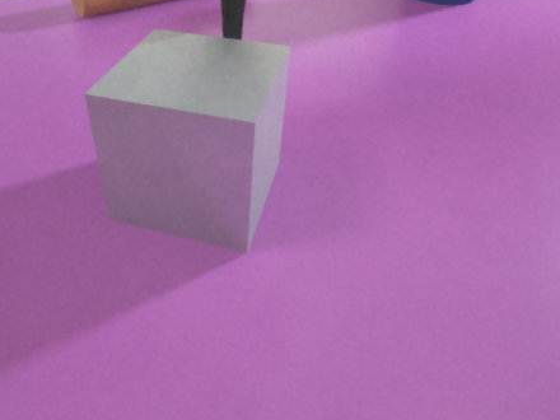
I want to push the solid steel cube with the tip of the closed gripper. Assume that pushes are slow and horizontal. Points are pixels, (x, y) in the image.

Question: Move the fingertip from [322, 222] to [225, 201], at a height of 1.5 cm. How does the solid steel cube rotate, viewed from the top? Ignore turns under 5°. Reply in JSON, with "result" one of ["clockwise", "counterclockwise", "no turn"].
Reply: {"result": "clockwise"}
